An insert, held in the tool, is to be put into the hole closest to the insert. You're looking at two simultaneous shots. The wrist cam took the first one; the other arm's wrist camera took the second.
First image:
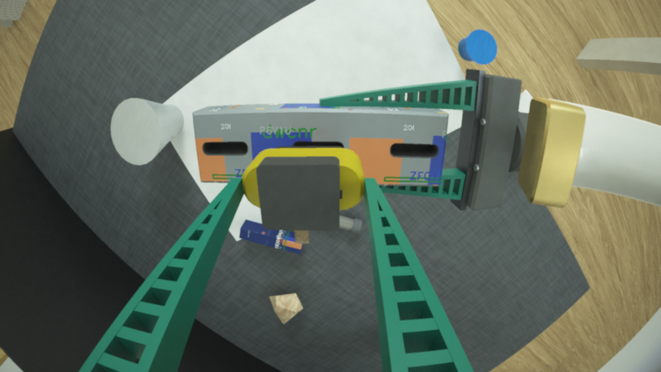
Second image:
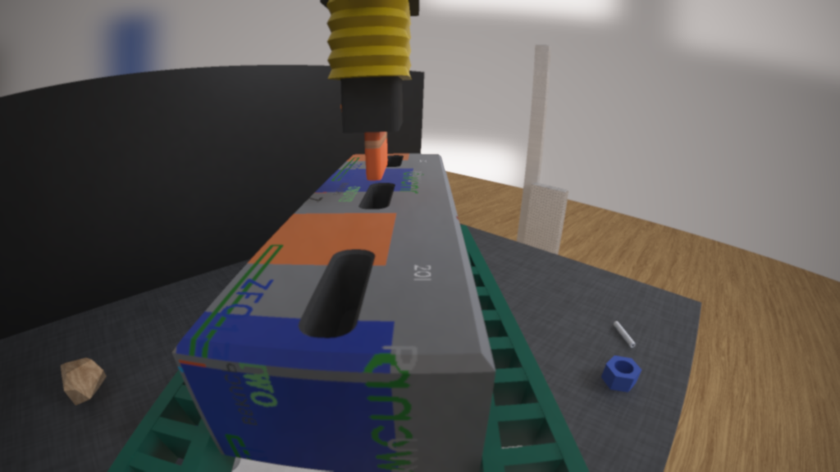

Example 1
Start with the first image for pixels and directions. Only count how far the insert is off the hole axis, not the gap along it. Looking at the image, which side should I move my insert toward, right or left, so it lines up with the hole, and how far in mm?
Right, 3.0 mm

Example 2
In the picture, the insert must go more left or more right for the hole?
More right

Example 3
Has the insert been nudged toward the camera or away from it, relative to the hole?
Away from it
